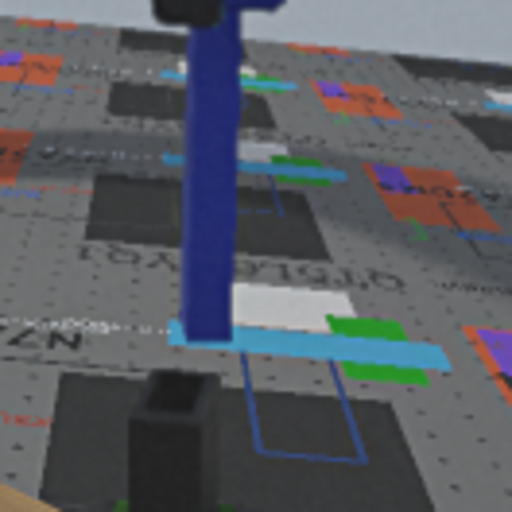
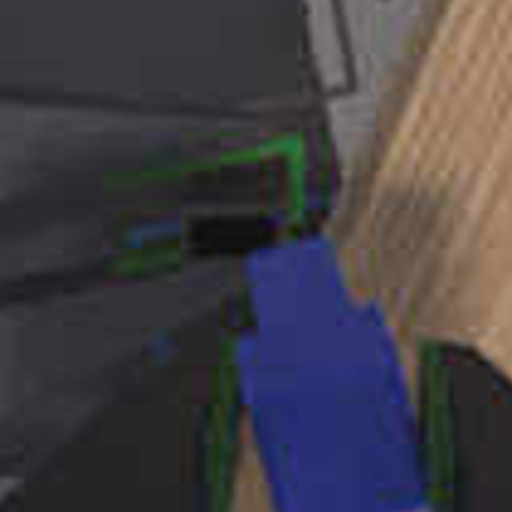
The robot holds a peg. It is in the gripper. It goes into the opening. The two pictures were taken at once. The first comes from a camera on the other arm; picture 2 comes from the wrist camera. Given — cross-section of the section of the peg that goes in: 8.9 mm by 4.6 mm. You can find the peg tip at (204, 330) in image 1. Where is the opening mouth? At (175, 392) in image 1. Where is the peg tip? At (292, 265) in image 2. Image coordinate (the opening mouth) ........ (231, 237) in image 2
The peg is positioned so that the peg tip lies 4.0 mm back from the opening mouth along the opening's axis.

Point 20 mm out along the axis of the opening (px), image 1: (177, 199)
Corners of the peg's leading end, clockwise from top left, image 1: (179, 318), (221, 318), (231, 343), (186, 342)
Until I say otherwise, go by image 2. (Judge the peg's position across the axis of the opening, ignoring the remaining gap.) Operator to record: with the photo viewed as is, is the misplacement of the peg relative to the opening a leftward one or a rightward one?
Rightward
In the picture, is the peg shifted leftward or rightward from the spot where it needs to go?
It's shifted rightward.
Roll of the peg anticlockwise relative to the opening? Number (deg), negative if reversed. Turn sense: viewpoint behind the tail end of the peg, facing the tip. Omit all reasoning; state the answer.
15
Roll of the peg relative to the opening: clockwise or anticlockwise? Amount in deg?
15° anticlockwise
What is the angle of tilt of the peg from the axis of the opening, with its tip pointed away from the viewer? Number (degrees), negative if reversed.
1
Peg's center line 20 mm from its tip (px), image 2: (309, 330)
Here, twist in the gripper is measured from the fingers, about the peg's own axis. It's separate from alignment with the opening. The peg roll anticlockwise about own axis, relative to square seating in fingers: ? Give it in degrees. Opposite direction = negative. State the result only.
15
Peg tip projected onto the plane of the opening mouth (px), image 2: (293, 254)
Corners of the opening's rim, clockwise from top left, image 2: (190, 215), (272, 216), (273, 259), (190, 258)
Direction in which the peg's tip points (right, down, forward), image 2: [-0.06, -0.10, 0.99]
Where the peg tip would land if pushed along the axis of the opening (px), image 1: (203, 366)
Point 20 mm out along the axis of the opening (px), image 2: (218, 297)
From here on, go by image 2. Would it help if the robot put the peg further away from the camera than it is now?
No
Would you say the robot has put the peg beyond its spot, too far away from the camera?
Yes
